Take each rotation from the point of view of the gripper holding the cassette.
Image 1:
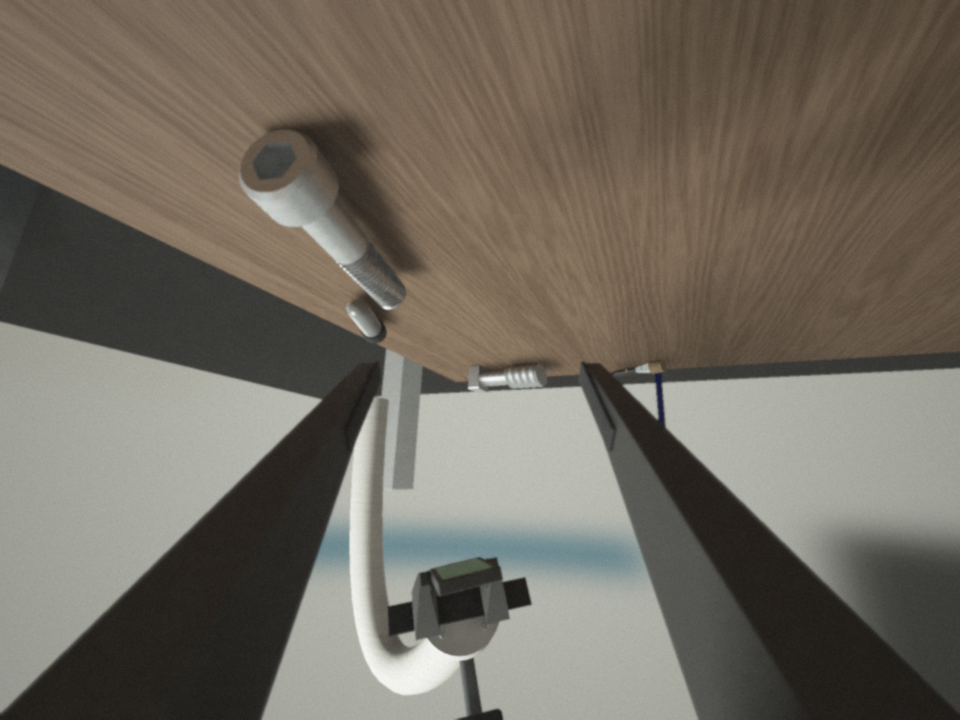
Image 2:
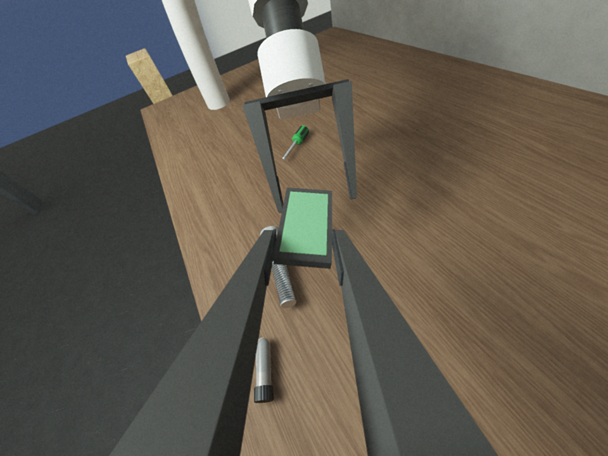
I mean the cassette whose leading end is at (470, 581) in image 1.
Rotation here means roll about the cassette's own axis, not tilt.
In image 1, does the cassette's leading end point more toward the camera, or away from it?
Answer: toward
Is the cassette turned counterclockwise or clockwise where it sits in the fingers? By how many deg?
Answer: clockwise, 1.6 degrees
